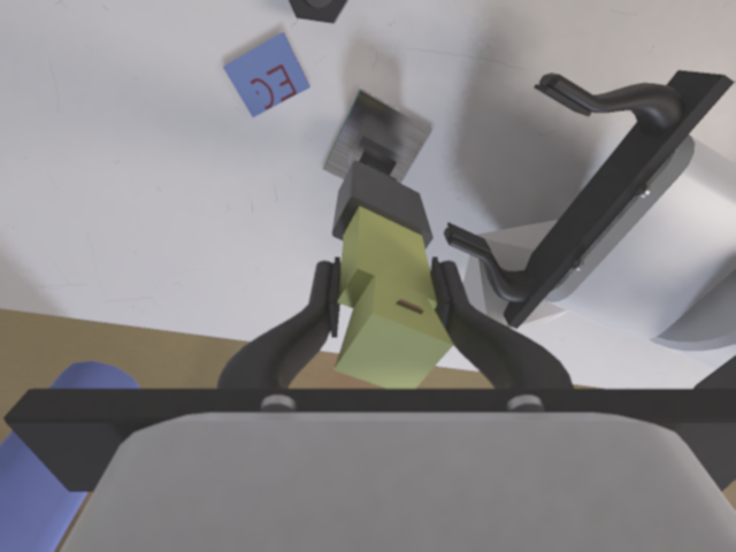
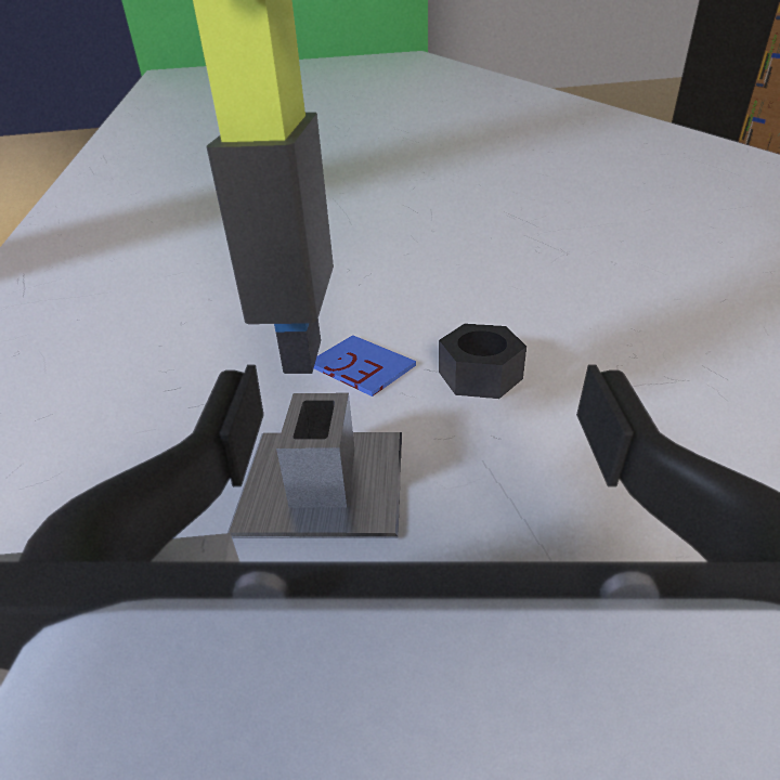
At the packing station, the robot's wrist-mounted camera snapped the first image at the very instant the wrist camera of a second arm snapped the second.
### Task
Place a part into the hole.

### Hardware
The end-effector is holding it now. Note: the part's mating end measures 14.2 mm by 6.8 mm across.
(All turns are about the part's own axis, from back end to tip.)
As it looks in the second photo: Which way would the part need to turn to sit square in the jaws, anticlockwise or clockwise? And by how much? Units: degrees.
anticlockwise, 27°
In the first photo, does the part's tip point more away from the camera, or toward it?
away
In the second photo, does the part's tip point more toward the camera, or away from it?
away
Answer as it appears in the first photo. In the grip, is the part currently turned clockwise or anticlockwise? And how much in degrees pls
clockwise, 27°
